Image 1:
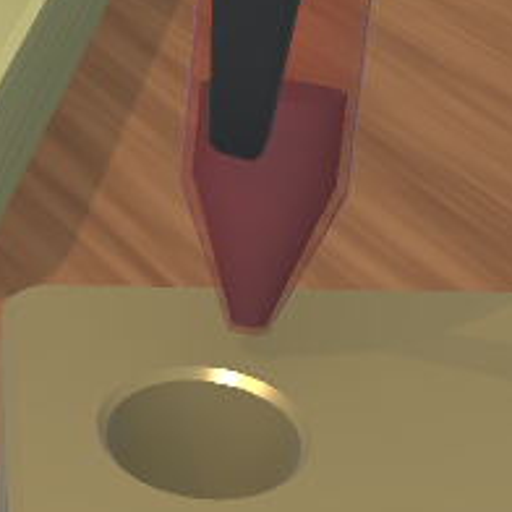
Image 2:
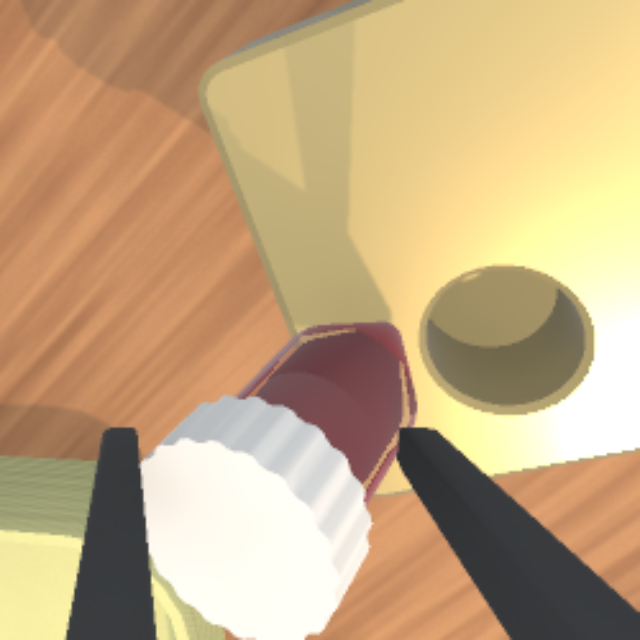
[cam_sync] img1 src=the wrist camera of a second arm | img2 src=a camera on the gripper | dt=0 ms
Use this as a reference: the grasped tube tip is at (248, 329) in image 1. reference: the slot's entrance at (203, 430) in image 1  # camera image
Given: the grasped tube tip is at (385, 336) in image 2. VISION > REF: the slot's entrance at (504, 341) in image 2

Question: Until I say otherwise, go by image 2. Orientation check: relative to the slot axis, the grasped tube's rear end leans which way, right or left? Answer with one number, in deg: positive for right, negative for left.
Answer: -19
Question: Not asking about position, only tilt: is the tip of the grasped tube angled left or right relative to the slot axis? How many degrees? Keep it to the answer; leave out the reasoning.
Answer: 19° right
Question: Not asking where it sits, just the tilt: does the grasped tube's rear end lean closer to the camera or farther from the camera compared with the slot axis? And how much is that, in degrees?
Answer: 1° farther
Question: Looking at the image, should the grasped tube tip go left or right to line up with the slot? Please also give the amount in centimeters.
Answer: 1.6 cm right
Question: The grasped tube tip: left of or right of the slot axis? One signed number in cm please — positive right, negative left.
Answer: -1.6
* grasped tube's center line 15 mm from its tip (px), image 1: (261, 202)
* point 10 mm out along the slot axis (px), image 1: (212, 356)
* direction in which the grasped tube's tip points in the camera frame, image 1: [-0.05, 0.96, 0.28]
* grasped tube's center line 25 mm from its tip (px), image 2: (321, 420)
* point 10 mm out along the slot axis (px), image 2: (514, 372)
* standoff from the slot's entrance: 0.3 cm
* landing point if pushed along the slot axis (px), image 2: (385, 328)
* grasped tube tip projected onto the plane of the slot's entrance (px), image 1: (245, 350)
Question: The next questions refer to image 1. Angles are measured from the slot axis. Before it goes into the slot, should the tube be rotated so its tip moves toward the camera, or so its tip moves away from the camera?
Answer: It should be rotated so its tip moves away from the camera.
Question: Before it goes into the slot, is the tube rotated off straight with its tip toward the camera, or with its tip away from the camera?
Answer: It's rotated with its tip toward the camera.
